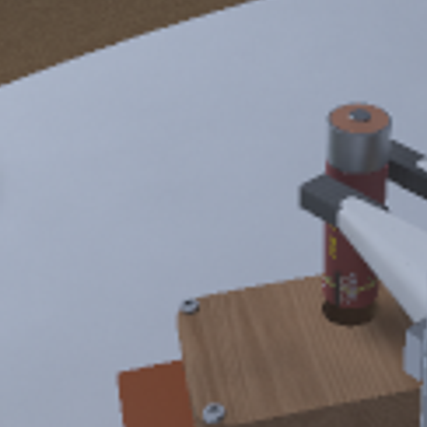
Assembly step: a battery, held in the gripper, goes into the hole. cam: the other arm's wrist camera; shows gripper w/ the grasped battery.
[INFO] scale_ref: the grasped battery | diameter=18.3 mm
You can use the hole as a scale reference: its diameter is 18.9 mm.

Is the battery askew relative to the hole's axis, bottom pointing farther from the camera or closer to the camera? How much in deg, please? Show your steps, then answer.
Bottom at (350, 290)
50 mm back along its center line: (357, 161)
If it were straight, that would be at (350, 158)
The difference has a component of 3.5 px closer to the camera
At about 1.7 px/mm, that's 3.5 / 1.7 = 2.1 mm
Its top leans asin(2.1 / 50) = 2° that way, so its bottom points farther from the camera
Final answer: Farther, 2°

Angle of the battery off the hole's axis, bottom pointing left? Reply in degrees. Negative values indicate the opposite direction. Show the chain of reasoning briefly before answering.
Bottom at (350, 290)
50 mm back along its center line: (357, 161)
If it were straight, that would be at (350, 158)
The difference has a component of 7.1 px right
At about 3.44 px/mm, that's 7.1 / 3.44 = 2.1 mm
Its top leans asin(2.1 / 50) = 2° that way, so its bottom points left
Final answer: 2

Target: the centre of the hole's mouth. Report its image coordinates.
(350, 308)

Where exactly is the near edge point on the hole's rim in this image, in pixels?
(350, 326)

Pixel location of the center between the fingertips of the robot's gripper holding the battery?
(347, 172)

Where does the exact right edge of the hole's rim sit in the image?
(378, 307)

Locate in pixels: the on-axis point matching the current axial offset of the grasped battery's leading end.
(350, 290)

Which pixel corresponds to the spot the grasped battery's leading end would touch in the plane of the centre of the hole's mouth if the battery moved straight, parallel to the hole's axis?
(350, 308)
